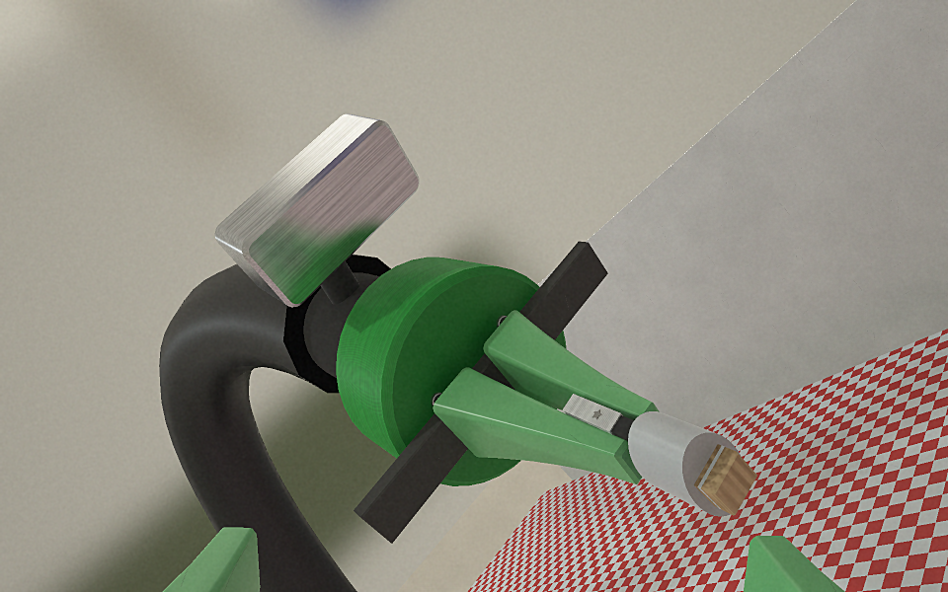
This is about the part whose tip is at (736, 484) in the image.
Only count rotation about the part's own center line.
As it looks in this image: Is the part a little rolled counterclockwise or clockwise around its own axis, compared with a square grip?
counterclockwise
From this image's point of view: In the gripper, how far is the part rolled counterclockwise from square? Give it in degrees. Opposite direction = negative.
7
